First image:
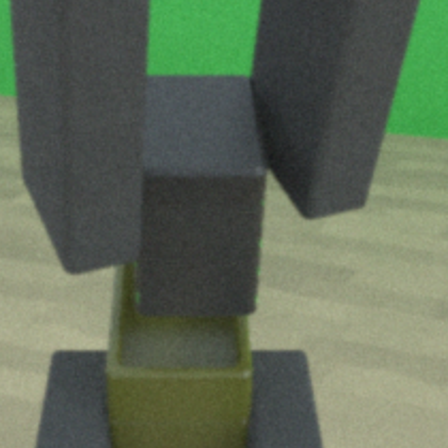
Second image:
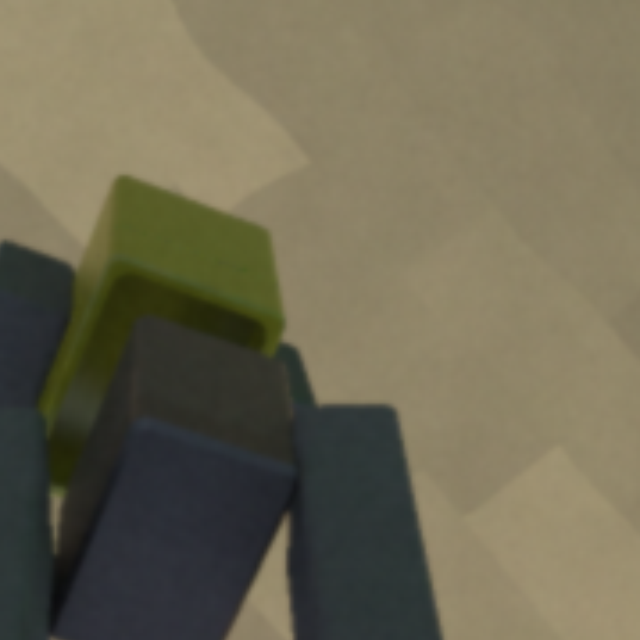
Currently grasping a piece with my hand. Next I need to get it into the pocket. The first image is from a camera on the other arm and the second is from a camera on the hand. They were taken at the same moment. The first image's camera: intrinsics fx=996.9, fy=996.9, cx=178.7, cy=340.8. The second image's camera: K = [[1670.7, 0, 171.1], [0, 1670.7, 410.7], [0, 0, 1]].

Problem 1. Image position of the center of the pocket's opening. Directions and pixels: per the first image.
(179, 308)
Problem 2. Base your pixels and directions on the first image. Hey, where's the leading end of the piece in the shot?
(194, 263)
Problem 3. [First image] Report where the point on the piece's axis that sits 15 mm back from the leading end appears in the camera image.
(196, 159)
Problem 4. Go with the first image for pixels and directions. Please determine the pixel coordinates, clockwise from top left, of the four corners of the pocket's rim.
(123, 257), (234, 257), (242, 368), (115, 368)
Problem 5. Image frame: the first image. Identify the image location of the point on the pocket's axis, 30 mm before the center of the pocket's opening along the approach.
(179, 96)
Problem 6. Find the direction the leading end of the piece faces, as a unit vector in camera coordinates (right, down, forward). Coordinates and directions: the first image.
[-0.01, 0.75, 0.66]
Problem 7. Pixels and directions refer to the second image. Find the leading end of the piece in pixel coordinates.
(170, 438)
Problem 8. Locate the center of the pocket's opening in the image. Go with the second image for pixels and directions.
(150, 403)
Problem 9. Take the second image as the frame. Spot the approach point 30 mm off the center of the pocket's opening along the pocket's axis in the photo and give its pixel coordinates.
(147, 568)
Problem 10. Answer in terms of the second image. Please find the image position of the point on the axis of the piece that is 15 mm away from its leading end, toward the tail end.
(171, 524)
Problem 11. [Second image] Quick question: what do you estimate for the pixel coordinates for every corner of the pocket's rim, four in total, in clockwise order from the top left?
(118, 267), (273, 325), (179, 528), (31, 477)
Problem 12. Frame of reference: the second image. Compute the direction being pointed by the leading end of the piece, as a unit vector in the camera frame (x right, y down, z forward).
[0.00, -0.46, 0.89]
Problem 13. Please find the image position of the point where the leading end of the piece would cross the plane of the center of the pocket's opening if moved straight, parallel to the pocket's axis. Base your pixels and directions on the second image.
(170, 405)
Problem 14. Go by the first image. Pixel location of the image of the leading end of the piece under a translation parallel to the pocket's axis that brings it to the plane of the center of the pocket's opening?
(193, 306)
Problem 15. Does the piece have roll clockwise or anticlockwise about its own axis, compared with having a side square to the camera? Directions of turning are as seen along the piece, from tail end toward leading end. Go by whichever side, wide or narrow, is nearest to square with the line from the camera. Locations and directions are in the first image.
anticlockwise
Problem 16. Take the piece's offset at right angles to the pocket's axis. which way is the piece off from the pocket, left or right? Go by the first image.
right
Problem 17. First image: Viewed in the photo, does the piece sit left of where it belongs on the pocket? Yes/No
No
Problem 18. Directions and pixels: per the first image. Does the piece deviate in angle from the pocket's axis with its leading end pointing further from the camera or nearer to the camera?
further
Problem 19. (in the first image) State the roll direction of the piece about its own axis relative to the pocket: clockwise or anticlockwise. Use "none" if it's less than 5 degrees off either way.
none
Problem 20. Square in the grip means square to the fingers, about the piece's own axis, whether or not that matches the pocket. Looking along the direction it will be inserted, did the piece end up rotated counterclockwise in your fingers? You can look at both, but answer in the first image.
No
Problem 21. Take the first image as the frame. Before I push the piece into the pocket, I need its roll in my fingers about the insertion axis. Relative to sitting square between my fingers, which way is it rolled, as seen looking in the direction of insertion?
Clockwise
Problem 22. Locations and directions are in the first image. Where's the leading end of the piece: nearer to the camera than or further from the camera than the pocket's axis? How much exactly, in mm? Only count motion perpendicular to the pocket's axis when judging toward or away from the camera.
0.5 mm further
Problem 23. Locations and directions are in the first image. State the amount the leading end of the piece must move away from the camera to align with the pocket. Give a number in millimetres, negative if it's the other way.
-0.5
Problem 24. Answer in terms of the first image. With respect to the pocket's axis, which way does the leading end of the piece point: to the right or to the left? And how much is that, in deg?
0 degrees
